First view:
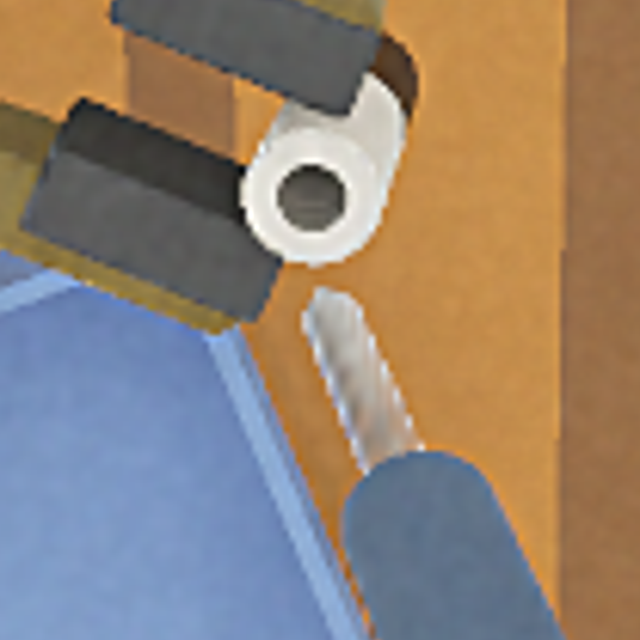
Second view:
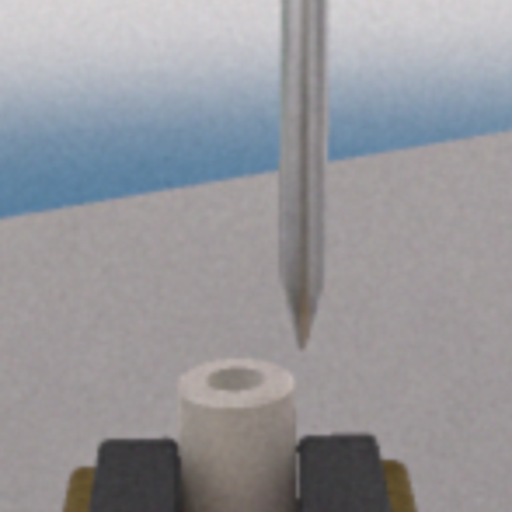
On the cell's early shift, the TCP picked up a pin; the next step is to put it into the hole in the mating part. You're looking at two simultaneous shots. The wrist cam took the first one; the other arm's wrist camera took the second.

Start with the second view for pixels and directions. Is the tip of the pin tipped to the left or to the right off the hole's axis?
left
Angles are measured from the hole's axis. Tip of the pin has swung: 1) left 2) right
1
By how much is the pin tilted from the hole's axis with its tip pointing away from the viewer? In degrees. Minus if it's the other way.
-14
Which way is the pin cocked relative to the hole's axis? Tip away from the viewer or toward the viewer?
toward
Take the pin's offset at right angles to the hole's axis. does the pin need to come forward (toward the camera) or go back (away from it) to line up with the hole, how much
forward, 2.8 mm
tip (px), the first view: (320, 290)
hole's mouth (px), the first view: (312, 198)
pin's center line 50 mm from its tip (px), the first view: (462, 622)
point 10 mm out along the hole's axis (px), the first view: (299, 229)
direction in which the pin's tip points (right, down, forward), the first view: [-0.27, -0.37, 0.89]
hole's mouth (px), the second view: (235, 379)
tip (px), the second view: (302, 348)
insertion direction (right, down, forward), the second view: [0.02, 0.94, 0.34]
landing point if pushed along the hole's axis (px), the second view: (302, 362)
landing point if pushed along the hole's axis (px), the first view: (322, 286)
